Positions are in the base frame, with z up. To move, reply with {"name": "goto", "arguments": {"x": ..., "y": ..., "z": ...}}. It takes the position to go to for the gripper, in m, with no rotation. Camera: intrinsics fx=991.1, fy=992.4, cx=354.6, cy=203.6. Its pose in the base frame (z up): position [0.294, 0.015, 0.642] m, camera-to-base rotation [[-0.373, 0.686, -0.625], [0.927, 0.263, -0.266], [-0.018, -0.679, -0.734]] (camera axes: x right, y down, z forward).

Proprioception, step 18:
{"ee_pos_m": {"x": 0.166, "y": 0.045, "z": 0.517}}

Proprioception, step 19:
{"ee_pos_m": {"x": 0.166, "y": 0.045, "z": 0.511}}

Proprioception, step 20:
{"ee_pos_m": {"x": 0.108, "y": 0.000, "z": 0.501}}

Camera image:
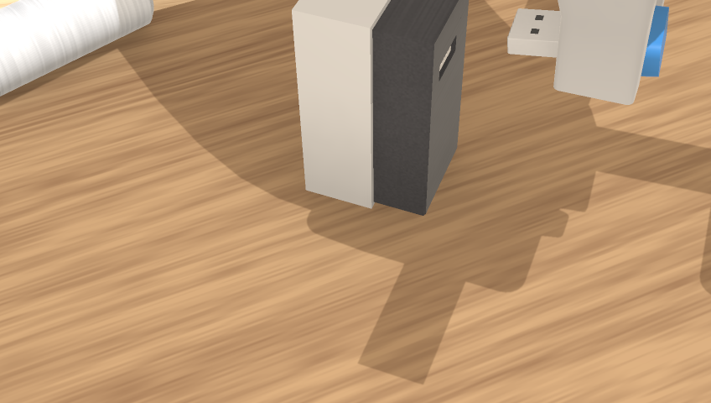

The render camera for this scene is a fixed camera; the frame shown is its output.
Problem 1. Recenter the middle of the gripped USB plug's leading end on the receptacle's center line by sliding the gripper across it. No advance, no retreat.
{"name": "goto", "arguments": {"x": 0.117, "y": 0.000, "z": 0.496}}
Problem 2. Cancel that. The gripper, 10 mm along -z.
{"name": "goto", "arguments": {"x": 0.108, "y": 0.000, "z": 0.491}}
